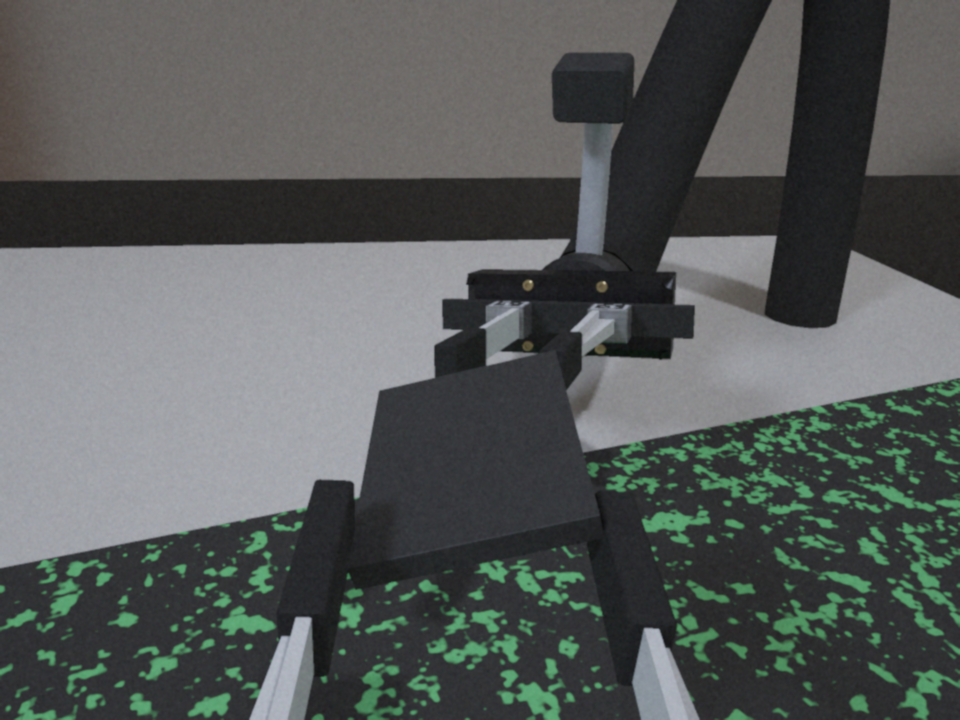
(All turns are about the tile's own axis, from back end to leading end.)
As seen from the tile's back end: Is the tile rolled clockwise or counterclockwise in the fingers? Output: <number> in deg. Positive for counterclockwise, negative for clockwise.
18
